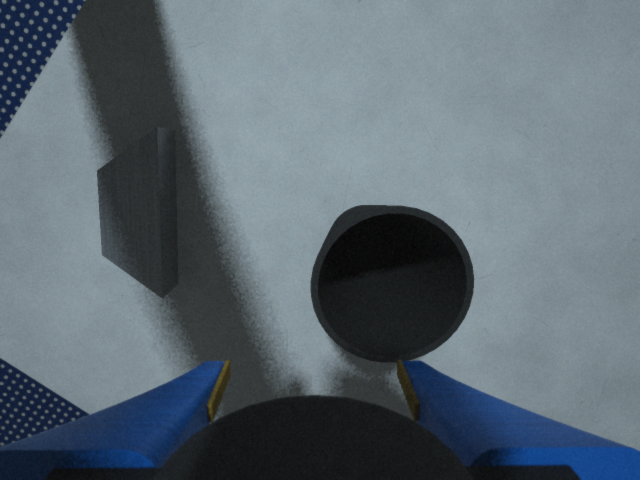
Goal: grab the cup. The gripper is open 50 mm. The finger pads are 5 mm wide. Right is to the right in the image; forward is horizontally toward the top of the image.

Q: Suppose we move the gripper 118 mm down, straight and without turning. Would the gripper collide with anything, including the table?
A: No.
